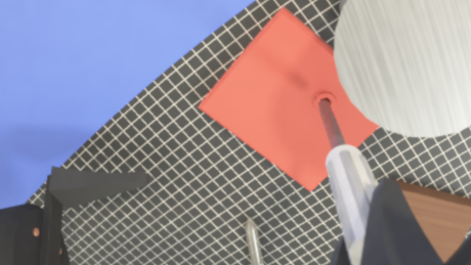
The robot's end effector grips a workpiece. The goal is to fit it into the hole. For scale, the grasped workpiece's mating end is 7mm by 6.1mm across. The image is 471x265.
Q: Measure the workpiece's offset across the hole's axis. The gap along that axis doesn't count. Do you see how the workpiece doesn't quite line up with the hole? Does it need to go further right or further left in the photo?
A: It needs to go further right.
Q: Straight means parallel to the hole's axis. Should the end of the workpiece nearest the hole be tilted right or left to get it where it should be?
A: right
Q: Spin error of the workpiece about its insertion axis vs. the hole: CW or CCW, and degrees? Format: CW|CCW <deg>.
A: CCW 15
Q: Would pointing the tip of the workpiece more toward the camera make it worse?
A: No
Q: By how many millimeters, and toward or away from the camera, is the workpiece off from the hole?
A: 3 mm toward the camera.
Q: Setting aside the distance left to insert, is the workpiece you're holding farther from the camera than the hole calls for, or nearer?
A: Nearer
